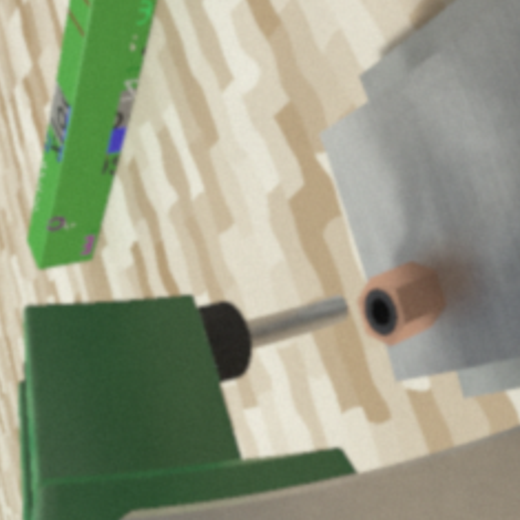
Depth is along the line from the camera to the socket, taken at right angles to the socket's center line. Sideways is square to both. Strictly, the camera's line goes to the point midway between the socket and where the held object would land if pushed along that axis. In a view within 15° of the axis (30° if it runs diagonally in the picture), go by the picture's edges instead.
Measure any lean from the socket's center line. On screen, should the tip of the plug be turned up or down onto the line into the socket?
up
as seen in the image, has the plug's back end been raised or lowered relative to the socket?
it's been raised.
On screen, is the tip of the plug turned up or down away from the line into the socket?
down
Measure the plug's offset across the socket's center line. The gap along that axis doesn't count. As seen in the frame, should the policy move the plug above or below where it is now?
Below
